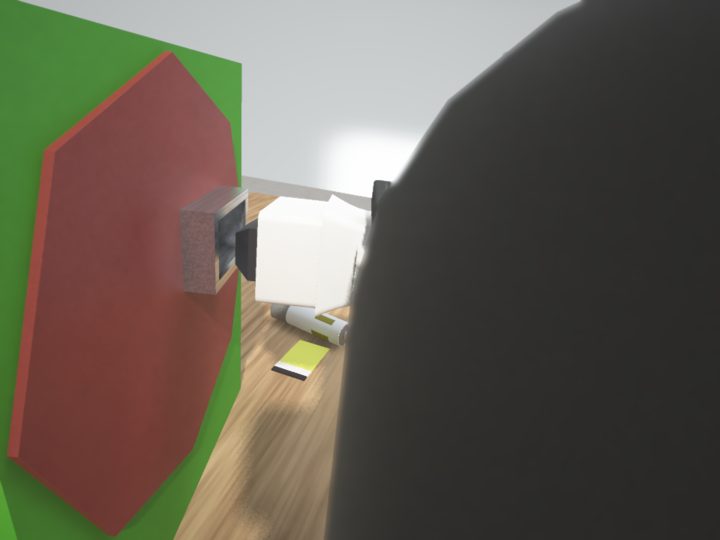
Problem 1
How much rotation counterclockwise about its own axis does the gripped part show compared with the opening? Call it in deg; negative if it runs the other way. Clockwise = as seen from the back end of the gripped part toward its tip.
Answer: -4.4
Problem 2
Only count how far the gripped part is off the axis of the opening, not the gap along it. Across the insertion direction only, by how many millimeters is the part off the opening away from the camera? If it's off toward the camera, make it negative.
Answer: -2 mm
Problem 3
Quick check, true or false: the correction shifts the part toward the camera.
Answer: False
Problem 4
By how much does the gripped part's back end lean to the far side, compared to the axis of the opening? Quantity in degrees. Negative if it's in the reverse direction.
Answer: 0.0
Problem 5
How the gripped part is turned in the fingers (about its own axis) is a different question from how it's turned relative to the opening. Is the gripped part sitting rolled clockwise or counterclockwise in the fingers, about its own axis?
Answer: clockwise
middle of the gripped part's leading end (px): (242, 242)
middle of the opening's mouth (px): (233, 236)
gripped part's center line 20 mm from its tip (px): (296, 248)
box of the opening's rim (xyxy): [219, 201, 245, 277]
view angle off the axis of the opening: 74.1°
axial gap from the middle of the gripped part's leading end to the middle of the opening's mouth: 0.4 cm
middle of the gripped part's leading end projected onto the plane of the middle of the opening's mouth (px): (231, 241)
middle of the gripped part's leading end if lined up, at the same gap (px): (244, 238)
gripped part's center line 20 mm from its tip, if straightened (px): (296, 248)
